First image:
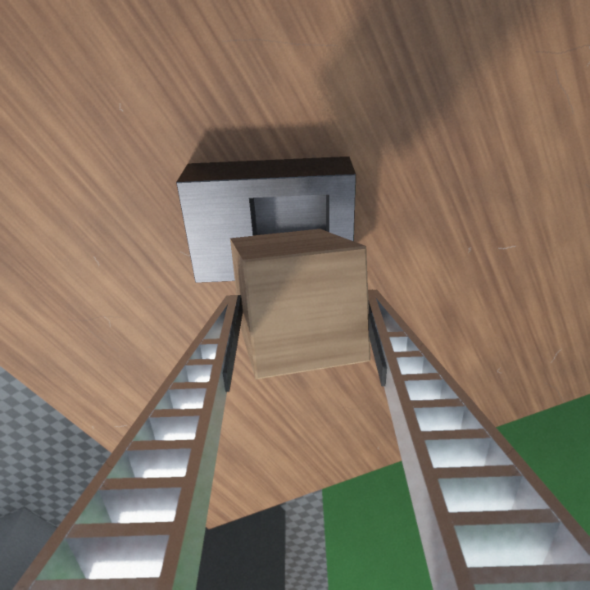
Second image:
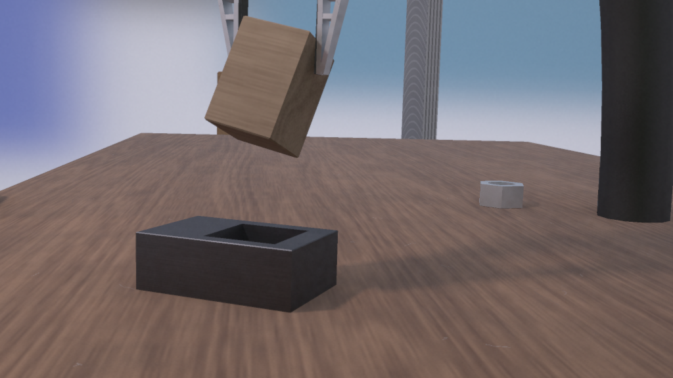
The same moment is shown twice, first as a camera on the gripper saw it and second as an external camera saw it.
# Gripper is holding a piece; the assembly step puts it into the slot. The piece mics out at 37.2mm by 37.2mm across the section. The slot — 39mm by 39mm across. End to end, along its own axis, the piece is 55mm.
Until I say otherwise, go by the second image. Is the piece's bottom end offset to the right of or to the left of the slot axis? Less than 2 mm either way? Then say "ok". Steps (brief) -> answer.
Leading end at (252, 139), slot at (257, 233)
Gap along the axis ≈ 46.9 mm
Pushed straight in, it lands at (250, 231)
Its miss has a component of 6.5 px left
Scale that way ≈ 1.99 px/mm
Offset = 6.5 / 1.99 = 3.3 mm
So: left

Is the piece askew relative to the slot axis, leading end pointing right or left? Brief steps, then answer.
Leading end at (252, 139)
50 mm back along its center line: (286, 47)
If it were straight, that would be at (253, 37)
The difference has a component of 33.7 px right
At about 2.02 px/mm, that's 33.7 / 2.02 = 16.7 mm
Its back end leans asin(16.7 / 50) = 20° that way, so its leading end points left
So: left

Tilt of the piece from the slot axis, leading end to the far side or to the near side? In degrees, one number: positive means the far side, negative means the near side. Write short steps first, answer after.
If it were straight, the piece would be seen about 86° from end-on
It's seen about 97° from end-on
Its back end leans 97 - 86 = 11° to the far side, so its leading end points to the near side
So: -11

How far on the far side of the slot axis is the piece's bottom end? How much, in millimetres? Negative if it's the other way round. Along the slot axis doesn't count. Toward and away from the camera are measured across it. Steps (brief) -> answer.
The second image: leading end at (252, 139), slot at (257, 233)
The first image: leading end at (279, 277), slot at (290, 232)
Let g be the gap along the axis, d the offset away from the second image's camera, and s the offset to the right in the second image
s ≈ -3.3 mm
In the second image it looks 46.8 mm out along the axis: 0.98 g + 0.19 d = 46.8
In the first image it looks 18.6 mm out along the axis: 0.43 g - 0.78 d - 0.46 s = 18.6
Solving: g = 47.0 mm, d = 4.0 mm
So: 4.0
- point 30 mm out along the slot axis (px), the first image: (291, 261)
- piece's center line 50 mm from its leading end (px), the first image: (306, 309)
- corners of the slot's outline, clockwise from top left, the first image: (248, 197), (329, 194), (329, 264), (255, 267)
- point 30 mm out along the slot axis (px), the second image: (258, 174)
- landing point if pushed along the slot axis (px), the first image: (281, 229)

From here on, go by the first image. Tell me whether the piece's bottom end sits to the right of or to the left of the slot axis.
left

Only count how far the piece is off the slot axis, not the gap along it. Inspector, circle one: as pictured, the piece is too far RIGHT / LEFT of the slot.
Left

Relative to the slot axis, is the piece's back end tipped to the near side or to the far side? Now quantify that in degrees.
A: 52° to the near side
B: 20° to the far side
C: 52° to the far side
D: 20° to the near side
D
